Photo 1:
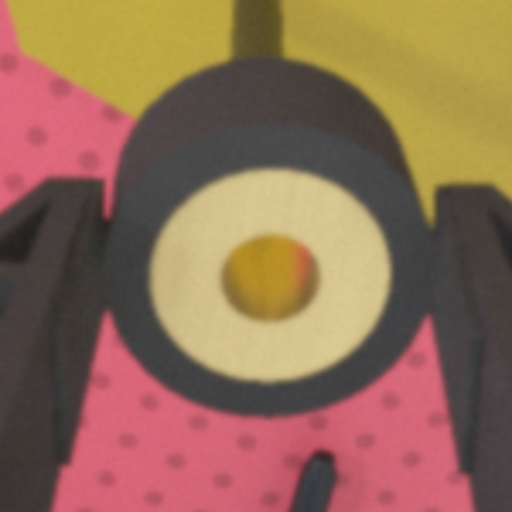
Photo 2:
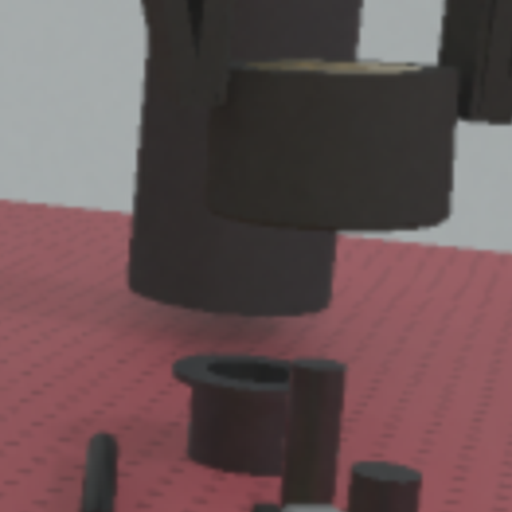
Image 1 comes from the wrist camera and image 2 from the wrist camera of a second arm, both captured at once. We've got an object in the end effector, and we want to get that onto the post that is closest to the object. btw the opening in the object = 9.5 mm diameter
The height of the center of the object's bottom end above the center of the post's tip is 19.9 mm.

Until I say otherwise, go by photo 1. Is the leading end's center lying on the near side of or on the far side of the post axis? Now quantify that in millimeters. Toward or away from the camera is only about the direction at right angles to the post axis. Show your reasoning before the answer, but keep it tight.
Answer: Photo 1: leading end at (261, 194), post at (256, 114)
Photo 2: leading end at (325, 214), post at (319, 363)
Let g be the gap along the axis, d the offset away from photo 1's camera, and s the offset to the right in photo 1
s ≈ 0.5 mm
In photo 1 it looks 8.4 mm out along the axis: 0.36 g + 0.93 d = 8.4
In photo 2 it looks 19.7 mm out along the axis: 0.98 g + 0.2 d - 0.07 s = 19.7
Solving: g = 19.9 mm, d = 1.3 mm
=> far side, 1.3 mm
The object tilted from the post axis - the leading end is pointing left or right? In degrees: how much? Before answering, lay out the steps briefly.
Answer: Leading end at (261, 194)
10 mm back along its center line: (265, 235)
If it were straight, that would be at (261, 234)
The difference has a component of 4.0 px right
At about 10.07 px/mm, that's 4.0 / 10.07 = 0.4 mm
Its back end leans asin(0.4 / 10) = 2° that way, so its leading end points left
=> left, 2°
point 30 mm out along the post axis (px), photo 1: (256, 222)
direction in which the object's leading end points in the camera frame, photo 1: [-0.04, -0.24, 0.97]
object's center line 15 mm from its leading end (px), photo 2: (330, 101)
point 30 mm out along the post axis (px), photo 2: (339, 139)
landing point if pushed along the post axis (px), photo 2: (312, 361)
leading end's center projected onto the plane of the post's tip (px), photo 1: (261, 125)
